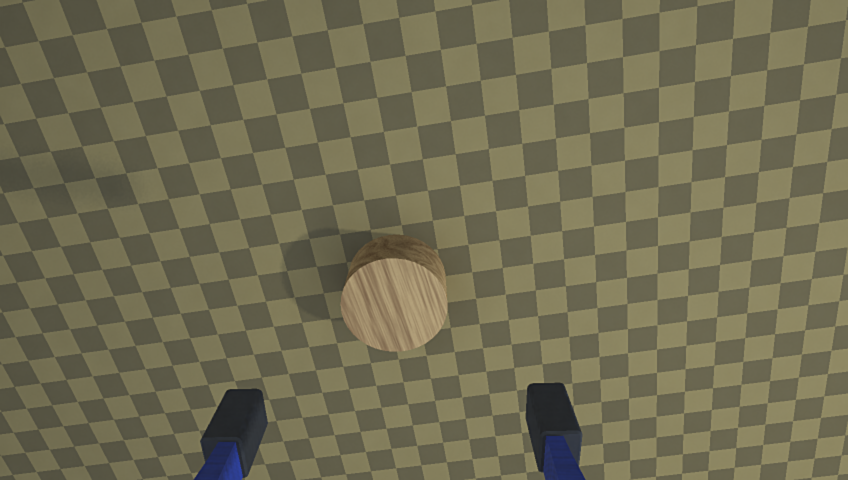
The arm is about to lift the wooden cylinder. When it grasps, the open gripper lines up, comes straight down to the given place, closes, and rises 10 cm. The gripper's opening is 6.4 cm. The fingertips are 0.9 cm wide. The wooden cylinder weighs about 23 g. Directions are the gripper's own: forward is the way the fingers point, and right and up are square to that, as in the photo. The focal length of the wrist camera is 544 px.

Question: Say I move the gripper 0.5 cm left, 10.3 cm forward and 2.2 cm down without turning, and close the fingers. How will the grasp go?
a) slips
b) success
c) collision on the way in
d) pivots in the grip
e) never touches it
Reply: b

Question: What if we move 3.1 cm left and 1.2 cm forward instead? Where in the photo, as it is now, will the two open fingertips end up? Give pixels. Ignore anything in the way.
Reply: [163, 378] and [402, 373]

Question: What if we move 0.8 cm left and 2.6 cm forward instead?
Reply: [262, 347] and [482, 342]
